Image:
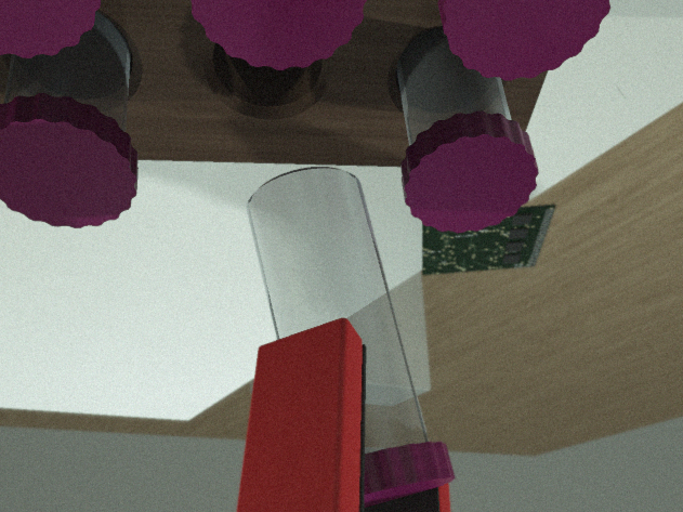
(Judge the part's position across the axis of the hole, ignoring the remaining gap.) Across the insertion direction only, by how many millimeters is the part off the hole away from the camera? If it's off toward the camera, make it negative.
-3.4 mm
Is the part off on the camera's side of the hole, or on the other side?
the camera's side
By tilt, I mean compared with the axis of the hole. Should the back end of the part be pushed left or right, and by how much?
Left, 9°
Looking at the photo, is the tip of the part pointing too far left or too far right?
It's pointing too far left.
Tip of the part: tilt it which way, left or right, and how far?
9° to the right
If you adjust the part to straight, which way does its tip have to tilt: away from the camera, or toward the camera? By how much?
Away from the camera, 16 degrees
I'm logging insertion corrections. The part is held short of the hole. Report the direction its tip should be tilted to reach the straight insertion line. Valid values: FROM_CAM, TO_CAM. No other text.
FROM_CAM
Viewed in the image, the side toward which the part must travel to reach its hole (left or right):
Left
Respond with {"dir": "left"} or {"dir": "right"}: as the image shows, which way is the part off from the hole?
{"dir": "right"}
